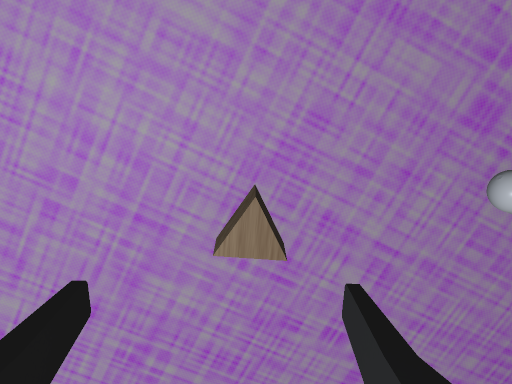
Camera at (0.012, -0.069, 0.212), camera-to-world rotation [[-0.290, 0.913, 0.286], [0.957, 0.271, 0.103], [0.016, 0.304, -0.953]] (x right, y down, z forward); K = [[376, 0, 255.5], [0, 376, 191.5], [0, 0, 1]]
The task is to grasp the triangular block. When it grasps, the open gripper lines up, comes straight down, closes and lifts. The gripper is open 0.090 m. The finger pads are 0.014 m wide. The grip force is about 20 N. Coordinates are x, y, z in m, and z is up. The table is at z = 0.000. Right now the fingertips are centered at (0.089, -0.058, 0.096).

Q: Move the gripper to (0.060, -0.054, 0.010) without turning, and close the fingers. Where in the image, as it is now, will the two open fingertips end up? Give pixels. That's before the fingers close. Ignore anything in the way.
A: (168, 166) and (331, 169)

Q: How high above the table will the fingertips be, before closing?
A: 0.010 m

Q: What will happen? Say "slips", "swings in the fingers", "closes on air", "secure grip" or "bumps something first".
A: closes on air
